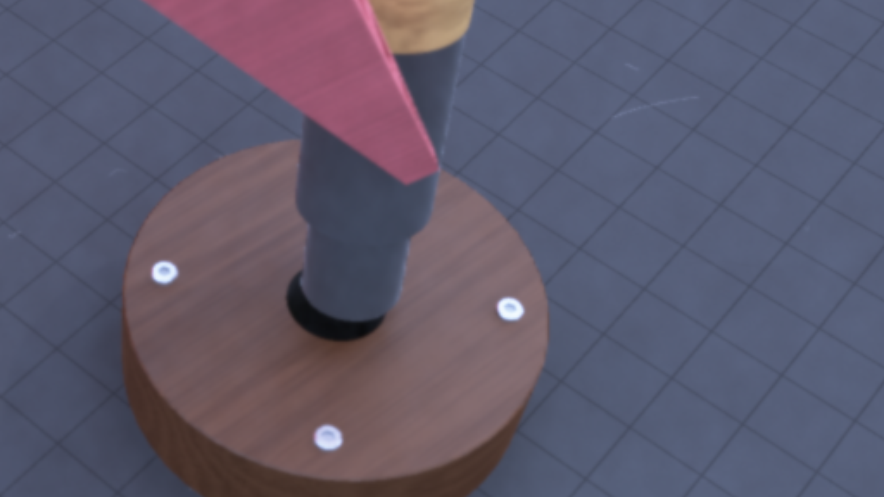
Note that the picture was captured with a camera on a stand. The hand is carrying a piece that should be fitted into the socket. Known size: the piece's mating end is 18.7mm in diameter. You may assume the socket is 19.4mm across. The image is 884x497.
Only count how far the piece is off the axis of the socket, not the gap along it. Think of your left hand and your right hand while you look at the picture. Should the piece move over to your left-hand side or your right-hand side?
It should move over to the left-hand side.

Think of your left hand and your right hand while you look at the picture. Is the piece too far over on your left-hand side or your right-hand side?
It's too far over on the right-hand side.

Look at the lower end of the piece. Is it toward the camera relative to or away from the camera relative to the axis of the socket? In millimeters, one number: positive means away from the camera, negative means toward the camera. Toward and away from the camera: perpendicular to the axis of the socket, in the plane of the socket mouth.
-0.1

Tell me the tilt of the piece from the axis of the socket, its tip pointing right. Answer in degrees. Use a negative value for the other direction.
3

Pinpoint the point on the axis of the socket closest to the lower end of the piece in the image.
[339, 285]

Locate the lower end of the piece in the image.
[350, 288]

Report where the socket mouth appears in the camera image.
[336, 300]

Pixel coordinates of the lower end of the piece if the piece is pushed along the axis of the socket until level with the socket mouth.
[347, 302]

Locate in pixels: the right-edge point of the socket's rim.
[387, 310]

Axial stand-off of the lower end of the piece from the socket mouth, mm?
4.5 mm

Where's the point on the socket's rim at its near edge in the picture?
[328, 340]

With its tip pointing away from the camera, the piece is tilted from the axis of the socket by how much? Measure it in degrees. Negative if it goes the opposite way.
-11

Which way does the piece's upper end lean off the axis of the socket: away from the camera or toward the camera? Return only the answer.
Away

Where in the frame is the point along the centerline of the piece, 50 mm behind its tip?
[383, 61]

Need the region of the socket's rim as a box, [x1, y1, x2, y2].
[286, 260, 387, 341]
